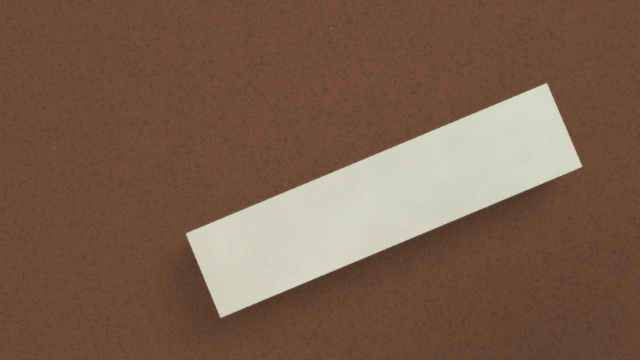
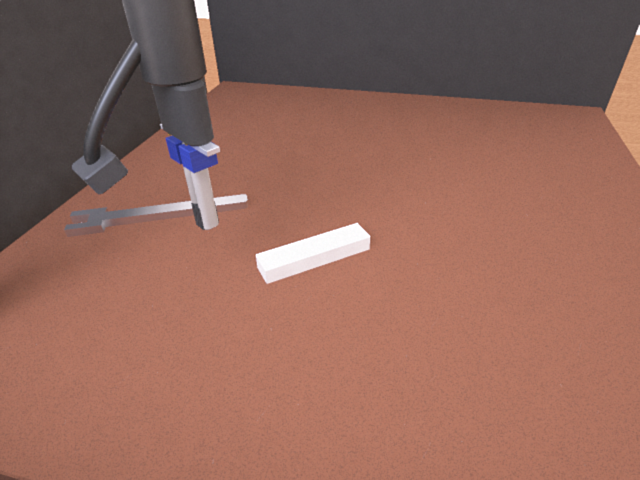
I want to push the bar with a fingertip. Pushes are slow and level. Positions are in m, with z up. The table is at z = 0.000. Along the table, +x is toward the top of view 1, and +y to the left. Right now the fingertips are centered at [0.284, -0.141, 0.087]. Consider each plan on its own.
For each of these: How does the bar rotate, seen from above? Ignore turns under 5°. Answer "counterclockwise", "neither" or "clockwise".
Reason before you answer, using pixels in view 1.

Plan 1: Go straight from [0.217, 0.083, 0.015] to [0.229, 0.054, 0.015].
Center of mass: [381, 199]
Path: [148, 296] to [218, 266]
Looking along the push, its line passes 0.001 m left of the center of mass.
That leaves almost no lever to turn it.
Answer: neither

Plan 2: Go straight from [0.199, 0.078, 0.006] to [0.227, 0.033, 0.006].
Center of mass: [381, 199]
Path: [165, 335] to [271, 268]
The line of the push goes through the center of mass.
That leaves almost no lever to turn it.
Answer: neither
